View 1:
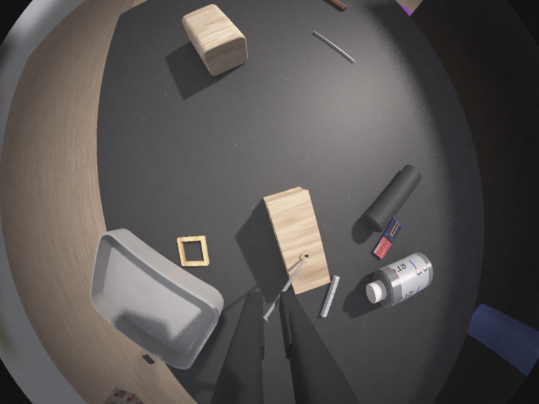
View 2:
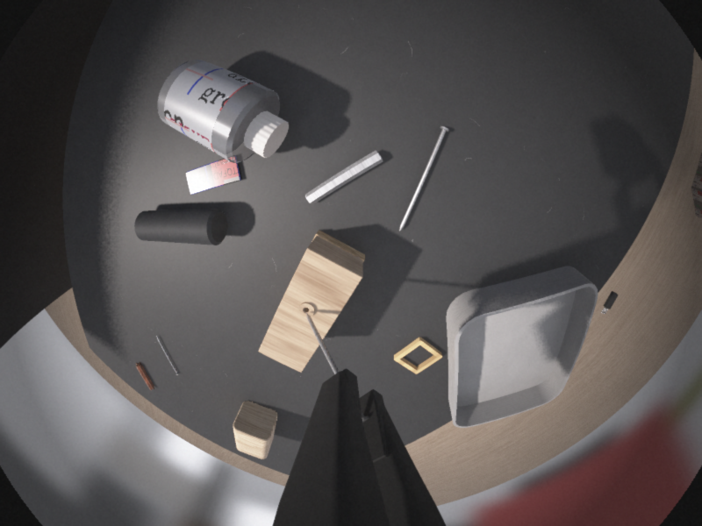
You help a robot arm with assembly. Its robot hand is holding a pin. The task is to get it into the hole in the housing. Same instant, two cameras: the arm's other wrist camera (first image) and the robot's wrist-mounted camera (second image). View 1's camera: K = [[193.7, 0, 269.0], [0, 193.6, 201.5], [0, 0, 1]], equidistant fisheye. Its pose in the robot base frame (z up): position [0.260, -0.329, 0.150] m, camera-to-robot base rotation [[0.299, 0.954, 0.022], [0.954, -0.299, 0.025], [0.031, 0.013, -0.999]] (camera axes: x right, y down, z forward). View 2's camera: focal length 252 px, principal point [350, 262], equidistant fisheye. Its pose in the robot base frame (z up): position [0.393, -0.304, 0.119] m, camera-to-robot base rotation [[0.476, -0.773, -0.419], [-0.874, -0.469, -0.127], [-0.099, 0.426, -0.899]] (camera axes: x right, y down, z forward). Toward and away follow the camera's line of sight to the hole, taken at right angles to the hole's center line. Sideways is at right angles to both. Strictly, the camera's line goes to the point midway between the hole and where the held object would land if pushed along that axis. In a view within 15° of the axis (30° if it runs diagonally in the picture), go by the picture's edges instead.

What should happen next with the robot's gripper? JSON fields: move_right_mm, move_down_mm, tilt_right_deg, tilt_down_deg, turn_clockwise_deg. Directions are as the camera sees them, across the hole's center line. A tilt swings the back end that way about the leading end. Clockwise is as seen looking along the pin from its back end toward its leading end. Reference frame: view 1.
{"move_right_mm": 0.9, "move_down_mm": 0.4, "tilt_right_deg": 31, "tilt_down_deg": -10, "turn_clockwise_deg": 0}
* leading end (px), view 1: [305, 256]
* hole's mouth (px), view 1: [306, 256]
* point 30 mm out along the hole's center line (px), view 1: [318, 275]
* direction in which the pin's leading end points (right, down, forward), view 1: [0.46, -0.27, 0.84]
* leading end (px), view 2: [306, 313]
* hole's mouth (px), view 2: [306, 310]
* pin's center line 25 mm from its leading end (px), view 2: [324, 349]
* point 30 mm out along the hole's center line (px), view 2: [292, 346]
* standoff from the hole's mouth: 1.2 mm
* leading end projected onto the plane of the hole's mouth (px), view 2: [307, 311]
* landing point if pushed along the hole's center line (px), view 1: [305, 256]
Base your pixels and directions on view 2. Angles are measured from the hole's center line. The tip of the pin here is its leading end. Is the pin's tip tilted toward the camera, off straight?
Yes.
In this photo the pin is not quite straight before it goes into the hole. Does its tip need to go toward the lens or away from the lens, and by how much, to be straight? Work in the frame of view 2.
Away from the lens, 2.9°
